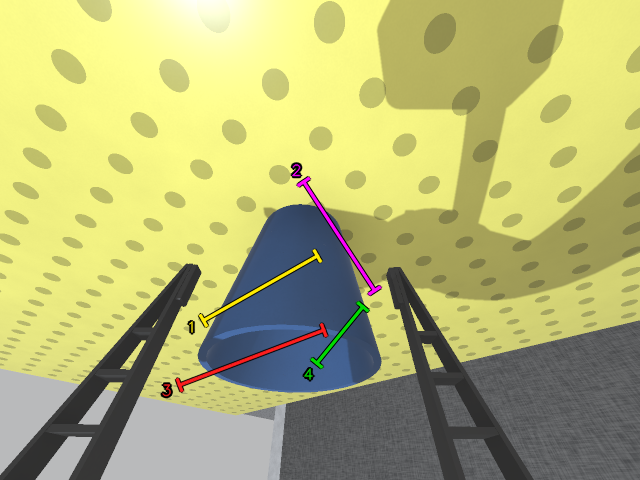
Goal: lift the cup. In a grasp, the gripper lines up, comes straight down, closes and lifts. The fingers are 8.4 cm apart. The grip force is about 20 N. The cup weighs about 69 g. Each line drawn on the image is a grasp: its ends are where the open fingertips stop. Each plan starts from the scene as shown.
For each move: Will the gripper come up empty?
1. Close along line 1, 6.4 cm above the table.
Yes.
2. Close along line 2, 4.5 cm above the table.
Yes.
